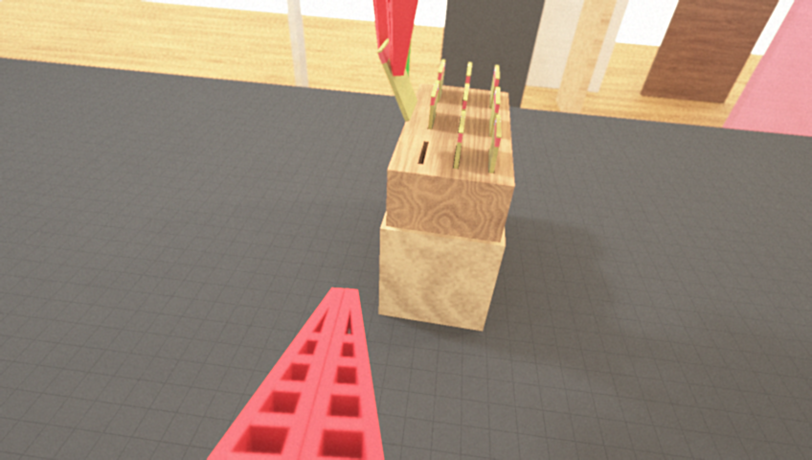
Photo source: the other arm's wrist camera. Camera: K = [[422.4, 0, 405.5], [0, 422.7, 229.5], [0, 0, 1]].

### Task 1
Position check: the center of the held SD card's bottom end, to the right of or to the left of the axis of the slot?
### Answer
left
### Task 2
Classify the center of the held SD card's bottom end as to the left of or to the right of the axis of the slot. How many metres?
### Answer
0.0072 m left
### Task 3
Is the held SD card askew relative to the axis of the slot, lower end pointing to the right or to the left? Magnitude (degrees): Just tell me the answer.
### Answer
25° right
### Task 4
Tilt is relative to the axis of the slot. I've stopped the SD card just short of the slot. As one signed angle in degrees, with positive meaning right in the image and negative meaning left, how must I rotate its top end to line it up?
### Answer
25°
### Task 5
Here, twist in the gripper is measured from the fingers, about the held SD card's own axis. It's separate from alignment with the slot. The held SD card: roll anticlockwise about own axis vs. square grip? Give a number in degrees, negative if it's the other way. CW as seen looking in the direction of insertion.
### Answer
-25
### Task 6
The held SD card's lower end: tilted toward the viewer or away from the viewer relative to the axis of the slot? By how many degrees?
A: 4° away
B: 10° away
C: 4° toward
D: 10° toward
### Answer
C
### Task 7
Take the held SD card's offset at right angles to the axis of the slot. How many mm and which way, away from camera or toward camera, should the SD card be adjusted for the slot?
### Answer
4.1 mm away from the camera.
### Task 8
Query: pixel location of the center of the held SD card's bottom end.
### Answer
(412, 111)
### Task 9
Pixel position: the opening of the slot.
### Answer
(423, 152)
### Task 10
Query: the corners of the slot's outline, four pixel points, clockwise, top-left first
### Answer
(423, 140), (429, 141), (423, 164), (417, 163)
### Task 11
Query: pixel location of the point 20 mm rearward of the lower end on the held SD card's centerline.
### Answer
(395, 69)
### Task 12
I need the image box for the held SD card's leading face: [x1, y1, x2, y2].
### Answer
[405, 101, 417, 122]
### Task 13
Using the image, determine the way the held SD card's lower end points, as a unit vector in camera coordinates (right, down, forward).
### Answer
[0.37, 0.77, 0.52]
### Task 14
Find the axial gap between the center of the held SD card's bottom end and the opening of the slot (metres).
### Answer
0.0233
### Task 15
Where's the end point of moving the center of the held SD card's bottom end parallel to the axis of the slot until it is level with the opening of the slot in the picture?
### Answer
(409, 155)
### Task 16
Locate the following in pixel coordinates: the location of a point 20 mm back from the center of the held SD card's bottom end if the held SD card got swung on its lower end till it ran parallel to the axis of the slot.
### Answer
(414, 67)
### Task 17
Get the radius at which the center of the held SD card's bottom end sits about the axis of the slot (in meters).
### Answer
0.0083
